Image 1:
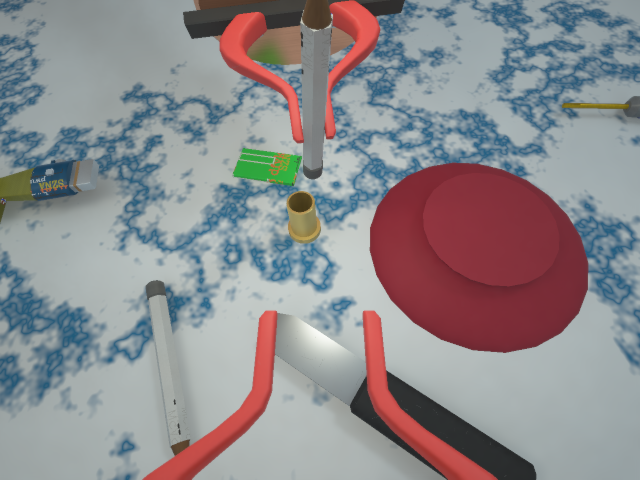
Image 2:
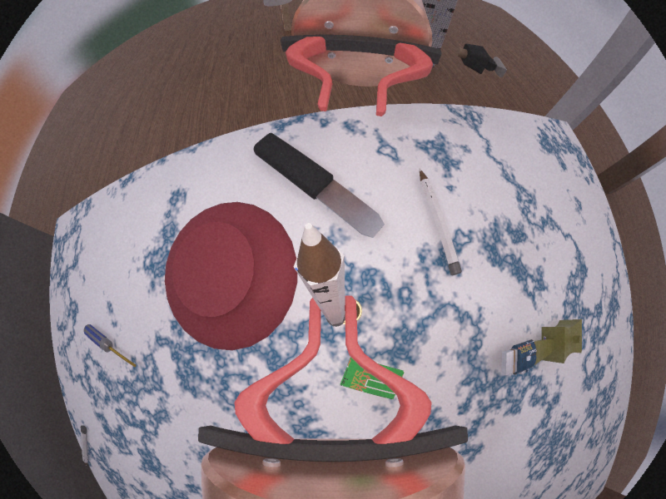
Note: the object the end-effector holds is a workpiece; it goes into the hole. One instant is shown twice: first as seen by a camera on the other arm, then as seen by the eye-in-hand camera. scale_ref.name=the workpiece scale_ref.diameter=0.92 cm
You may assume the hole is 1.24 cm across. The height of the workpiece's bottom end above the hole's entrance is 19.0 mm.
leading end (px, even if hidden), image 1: [312, 171]
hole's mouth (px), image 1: [300, 202]
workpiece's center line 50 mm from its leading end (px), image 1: [314, 97]
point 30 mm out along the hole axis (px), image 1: [294, 163]
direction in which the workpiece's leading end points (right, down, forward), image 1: [-0.03, 0.33, 0.94]
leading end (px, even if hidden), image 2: [336, 317]
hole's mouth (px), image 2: [349, 310]
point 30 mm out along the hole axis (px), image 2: [353, 311]
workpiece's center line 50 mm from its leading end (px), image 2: [329, 296]
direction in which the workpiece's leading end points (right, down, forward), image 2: [0.05, 0.40, 0.92]
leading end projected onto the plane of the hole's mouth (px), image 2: [335, 316]
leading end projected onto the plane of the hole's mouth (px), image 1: [314, 195]

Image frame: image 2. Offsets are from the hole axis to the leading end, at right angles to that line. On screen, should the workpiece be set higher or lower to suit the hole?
higher

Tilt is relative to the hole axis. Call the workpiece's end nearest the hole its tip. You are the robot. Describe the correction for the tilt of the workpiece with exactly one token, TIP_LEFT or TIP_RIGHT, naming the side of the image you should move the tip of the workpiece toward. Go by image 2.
TIP_LEFT

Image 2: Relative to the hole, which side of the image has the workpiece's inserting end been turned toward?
Right

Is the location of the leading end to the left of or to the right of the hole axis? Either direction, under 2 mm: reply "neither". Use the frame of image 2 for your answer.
left

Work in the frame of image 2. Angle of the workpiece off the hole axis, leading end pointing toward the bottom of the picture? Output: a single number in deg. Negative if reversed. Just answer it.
9

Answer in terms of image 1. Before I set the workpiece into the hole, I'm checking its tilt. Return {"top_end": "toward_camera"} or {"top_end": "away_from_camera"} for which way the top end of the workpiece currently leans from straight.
{"top_end": "toward_camera"}

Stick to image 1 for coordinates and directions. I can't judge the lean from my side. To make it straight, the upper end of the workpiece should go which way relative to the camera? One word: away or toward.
away

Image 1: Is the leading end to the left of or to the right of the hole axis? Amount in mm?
right, 7.8 mm
